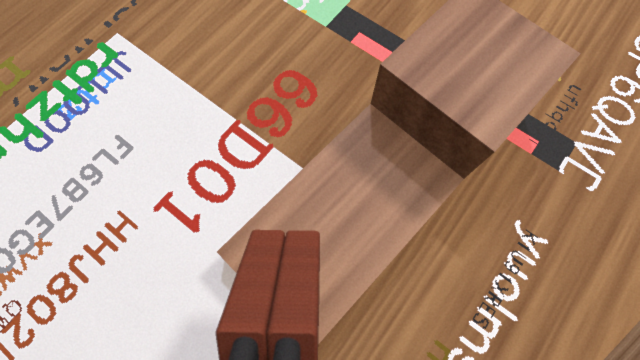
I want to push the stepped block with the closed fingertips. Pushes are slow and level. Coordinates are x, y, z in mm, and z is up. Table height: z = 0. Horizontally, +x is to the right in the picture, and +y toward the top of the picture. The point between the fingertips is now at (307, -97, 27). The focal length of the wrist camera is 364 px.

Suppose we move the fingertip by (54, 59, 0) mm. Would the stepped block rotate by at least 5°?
No

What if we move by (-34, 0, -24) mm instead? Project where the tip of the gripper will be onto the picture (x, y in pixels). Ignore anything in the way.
(193, 273)

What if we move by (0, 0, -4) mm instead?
(287, 267)
